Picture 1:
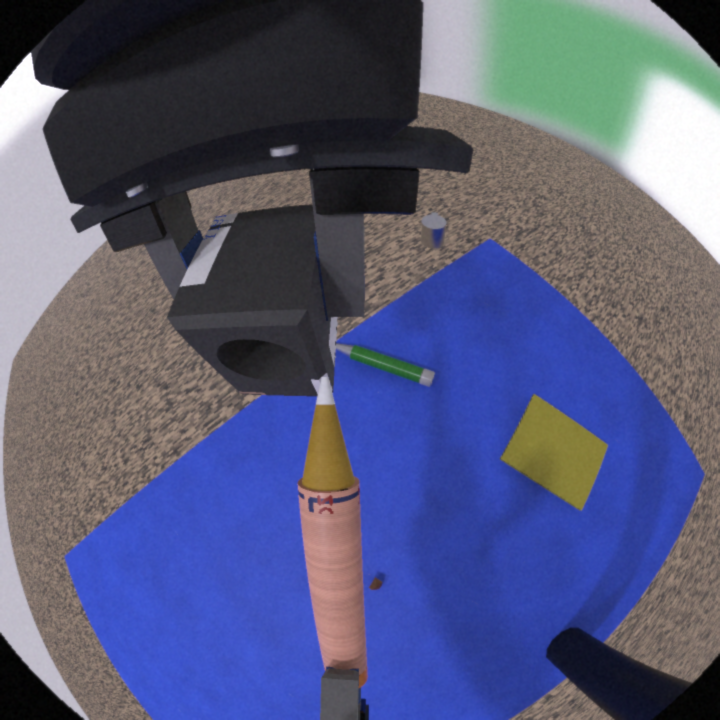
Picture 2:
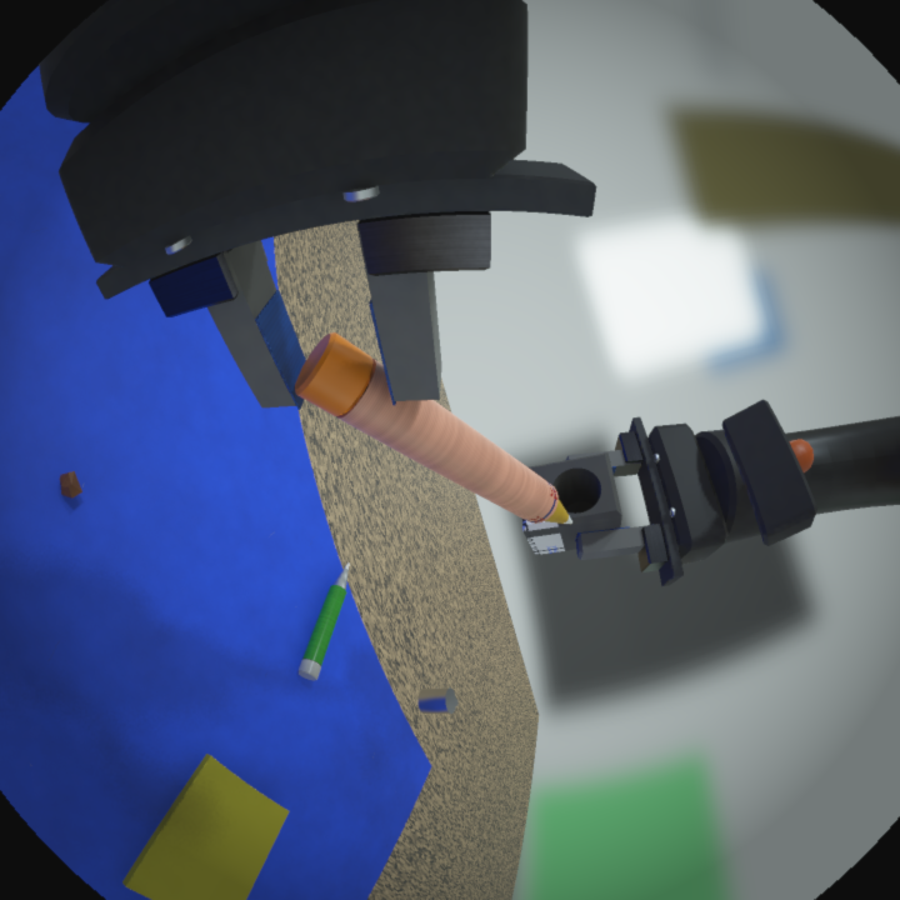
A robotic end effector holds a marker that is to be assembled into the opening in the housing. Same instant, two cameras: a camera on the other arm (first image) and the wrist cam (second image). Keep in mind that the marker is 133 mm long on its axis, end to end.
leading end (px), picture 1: (324, 376)
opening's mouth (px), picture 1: (260, 362)
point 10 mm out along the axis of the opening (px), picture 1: (255, 397)
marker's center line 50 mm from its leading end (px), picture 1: (332, 539)
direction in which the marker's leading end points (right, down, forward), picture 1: [-0.02, -1.00, 0.08]
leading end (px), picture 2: (570, 522)
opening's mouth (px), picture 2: (576, 490)
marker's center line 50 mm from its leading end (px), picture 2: (512, 486)
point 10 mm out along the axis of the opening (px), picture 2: (575, 480)
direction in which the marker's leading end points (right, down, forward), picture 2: [0.67, 0.42, 0.62]
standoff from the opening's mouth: 2 mm
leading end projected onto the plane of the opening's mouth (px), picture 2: (570, 523)
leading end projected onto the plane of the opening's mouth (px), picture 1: (325, 370)

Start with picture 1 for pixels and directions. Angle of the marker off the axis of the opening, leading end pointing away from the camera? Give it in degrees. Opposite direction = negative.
-20

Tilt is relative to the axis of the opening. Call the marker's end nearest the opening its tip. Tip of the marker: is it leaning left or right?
Left.

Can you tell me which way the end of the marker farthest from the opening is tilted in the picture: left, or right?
Right

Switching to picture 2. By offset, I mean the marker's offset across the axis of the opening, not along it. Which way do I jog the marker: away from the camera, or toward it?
away

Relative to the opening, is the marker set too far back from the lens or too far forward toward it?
Too far forward toward the lens, 18 mm.
